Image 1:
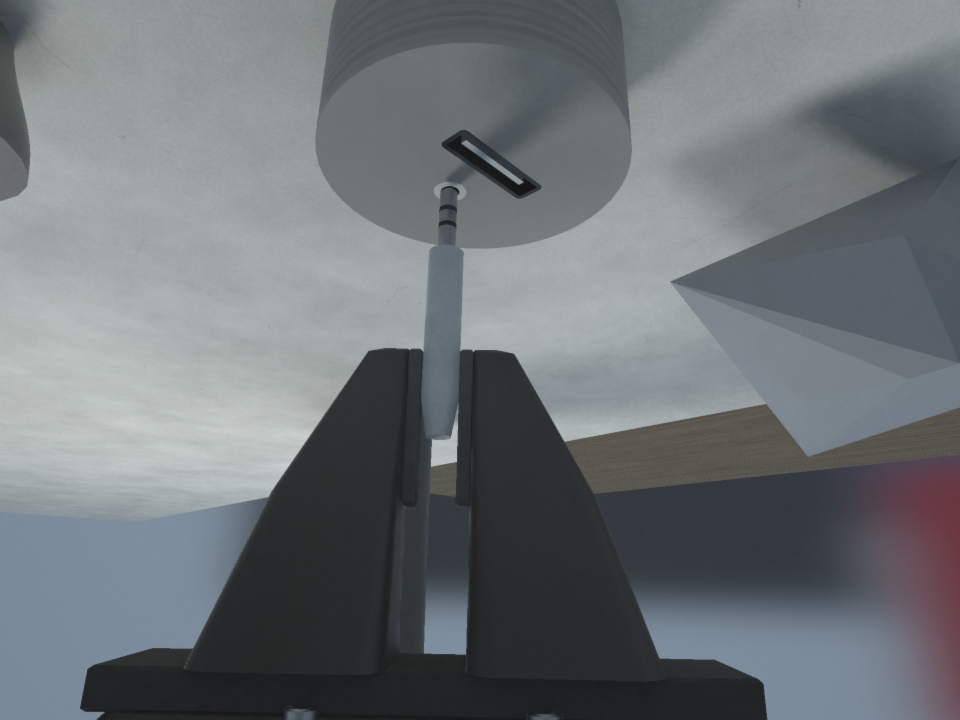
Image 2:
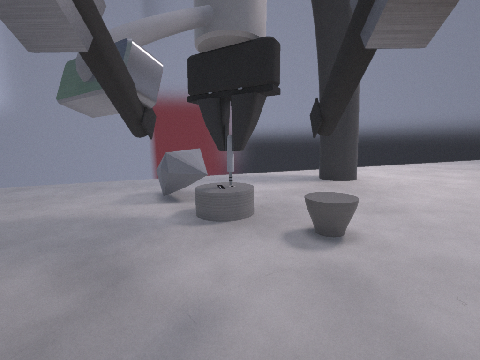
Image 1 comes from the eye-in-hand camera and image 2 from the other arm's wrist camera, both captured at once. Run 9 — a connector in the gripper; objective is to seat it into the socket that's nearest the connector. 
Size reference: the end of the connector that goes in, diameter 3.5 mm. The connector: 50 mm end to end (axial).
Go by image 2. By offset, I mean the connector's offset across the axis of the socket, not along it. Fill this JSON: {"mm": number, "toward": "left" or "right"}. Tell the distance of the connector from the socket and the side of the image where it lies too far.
{"mm": 1, "toward": "left"}

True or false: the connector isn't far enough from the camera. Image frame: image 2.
True

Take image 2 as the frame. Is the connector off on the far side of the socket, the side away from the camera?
No
